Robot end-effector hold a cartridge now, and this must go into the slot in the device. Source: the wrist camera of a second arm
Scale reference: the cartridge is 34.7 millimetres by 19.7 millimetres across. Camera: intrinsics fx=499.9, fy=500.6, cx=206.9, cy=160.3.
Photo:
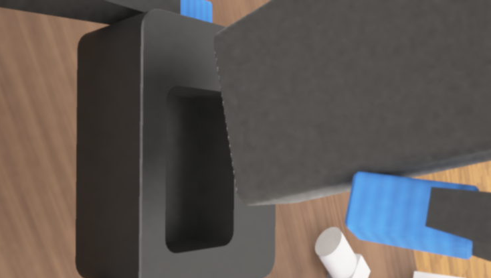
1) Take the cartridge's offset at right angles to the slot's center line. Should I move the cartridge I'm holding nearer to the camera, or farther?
I should move it nearer.
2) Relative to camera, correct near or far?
Near
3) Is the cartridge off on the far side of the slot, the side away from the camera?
Yes
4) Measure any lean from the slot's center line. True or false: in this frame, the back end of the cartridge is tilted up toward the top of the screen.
True
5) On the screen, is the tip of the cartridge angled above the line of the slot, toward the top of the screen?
No
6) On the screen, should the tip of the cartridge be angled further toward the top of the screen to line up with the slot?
Yes
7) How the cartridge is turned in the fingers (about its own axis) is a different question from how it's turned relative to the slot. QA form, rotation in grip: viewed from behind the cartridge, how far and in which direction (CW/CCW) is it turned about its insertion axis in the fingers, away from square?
19° CCW
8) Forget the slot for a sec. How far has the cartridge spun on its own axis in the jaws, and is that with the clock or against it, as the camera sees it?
19 degrees against the clock
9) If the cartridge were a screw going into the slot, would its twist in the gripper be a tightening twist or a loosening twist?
It would be a loosening twist of 19 degrees.
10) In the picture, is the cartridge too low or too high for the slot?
It's too high in the picture.
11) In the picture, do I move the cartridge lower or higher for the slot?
Move it lower in the picture.
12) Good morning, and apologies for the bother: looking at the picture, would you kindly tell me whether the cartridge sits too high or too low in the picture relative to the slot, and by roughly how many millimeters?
Too high, by 10 mm
